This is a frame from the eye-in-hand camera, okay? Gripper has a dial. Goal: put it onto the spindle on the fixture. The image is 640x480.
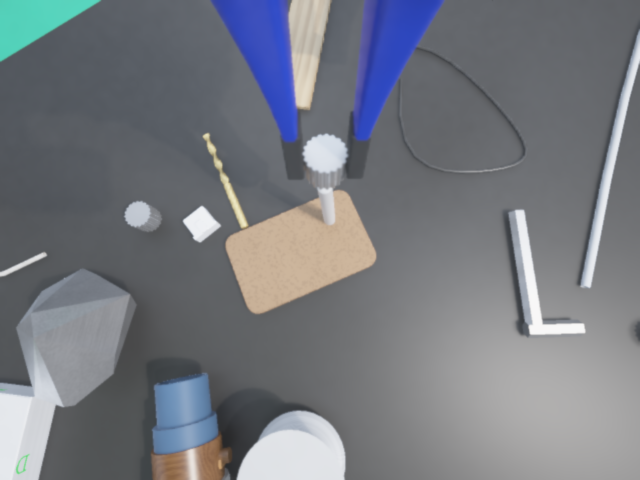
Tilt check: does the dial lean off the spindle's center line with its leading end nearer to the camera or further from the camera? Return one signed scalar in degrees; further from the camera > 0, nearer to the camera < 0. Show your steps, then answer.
Leading end at [325, 171]
10 mm back along its center line: [325, 159]
If it were straight, that would be at [323, 161]
The difference has a component of 2.3 px further from the camera
At about 2.38 px/mm, that's 2.3 / 2.38 = 1.0 mm
Its back end leans asin(1.0 / 10) = 6° that way, so its leading end points nearer to the camera
=> -6
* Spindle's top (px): [324, 185]
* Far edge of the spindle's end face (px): [323, 180]
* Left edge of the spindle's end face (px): [318, 186]
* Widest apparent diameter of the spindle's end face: 12 px
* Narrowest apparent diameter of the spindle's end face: 11 px
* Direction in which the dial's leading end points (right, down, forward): [0.01, 0.31, 0.95]
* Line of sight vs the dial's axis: 29°
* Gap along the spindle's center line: 18.1 mm
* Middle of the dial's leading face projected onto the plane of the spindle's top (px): [327, 187]
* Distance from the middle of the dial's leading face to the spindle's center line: 1.4 mm
